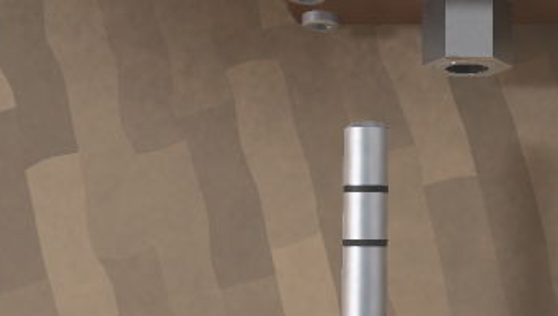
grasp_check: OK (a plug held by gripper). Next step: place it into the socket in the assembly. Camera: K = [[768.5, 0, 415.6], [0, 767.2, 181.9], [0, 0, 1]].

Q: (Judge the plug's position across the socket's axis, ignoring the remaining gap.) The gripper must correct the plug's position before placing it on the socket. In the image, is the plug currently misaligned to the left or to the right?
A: To the left

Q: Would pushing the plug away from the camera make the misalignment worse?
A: No

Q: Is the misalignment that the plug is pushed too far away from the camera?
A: No

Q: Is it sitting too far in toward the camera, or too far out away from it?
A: Too far in toward the camera
